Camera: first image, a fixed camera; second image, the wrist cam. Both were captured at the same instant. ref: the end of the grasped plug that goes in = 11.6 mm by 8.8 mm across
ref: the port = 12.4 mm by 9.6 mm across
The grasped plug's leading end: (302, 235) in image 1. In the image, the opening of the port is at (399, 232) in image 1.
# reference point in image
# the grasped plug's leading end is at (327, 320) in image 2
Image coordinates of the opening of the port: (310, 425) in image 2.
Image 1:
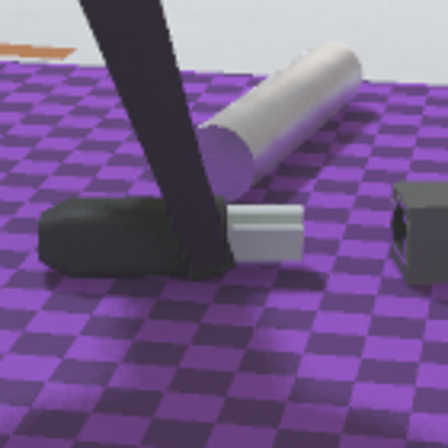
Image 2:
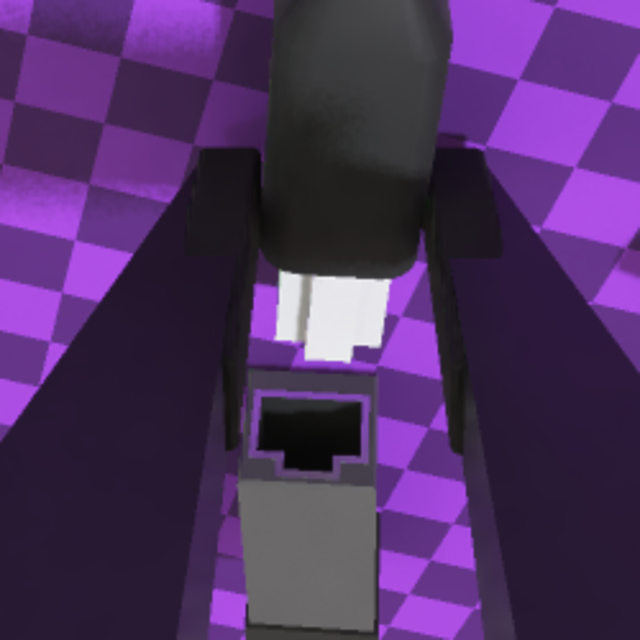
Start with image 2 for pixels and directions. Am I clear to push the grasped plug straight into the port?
Not yet. Swing the grasped plug's tail end 5 deg left, pivoting on its tip. Roll it 2 deg clockwise, as seen from its tail end. Shift the grasped plug 2.4 mm left and 0.8 mm toward the camera. Then guide it straight in.
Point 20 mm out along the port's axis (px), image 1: (297, 235)
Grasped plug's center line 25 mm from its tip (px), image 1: (174, 236)
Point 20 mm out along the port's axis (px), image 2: (306, 319)
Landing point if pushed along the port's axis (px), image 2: (329, 419)
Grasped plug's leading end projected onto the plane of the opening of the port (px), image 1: (396, 233)

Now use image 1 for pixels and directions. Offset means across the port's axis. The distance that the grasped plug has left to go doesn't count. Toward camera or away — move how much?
2.5 mm toward the camera.

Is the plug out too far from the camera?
Yes
